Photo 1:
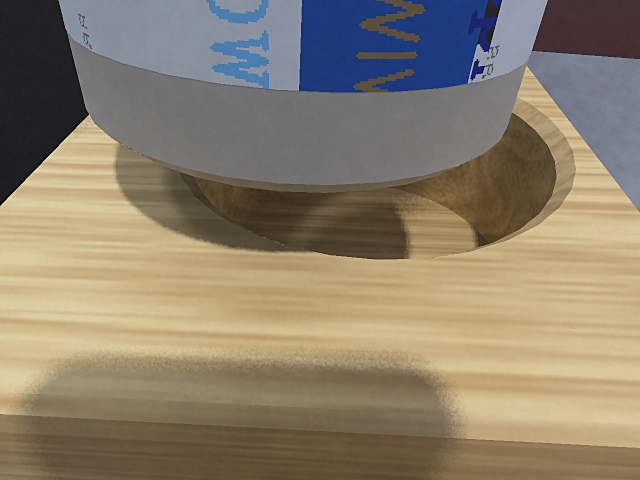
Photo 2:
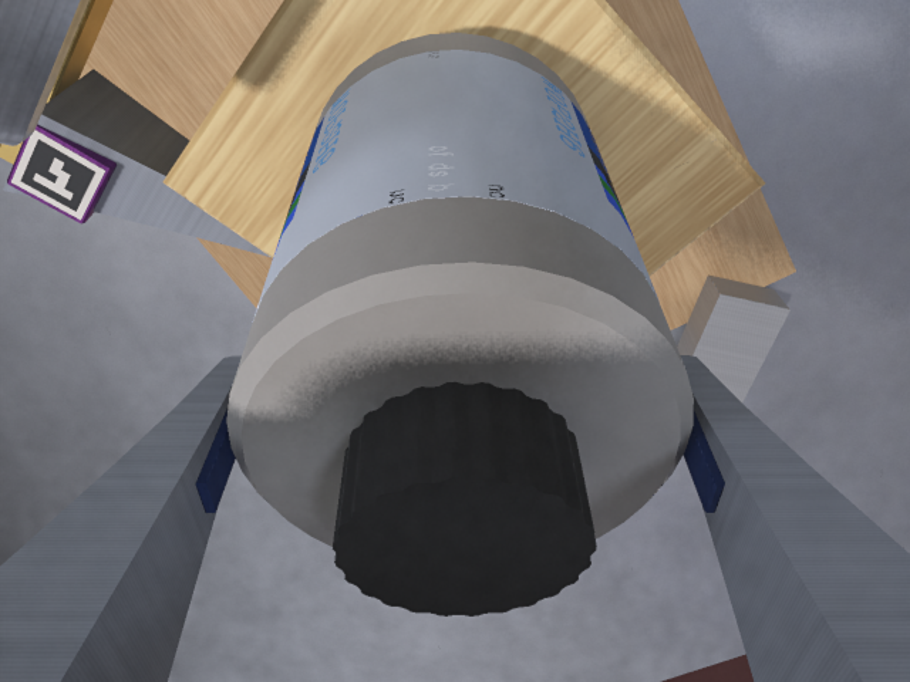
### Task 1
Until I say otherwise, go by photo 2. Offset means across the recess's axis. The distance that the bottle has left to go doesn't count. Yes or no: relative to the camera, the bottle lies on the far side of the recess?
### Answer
No
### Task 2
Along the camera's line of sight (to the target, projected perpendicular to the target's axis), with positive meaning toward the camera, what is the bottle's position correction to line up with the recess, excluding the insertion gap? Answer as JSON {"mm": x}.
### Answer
{"mm": -13.9}
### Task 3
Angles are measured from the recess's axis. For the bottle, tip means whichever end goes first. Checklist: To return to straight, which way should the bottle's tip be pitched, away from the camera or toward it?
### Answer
The tip should be pitched 5.5° away from the camera.
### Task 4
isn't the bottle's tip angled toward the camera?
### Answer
yes
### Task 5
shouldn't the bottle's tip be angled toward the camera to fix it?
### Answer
no
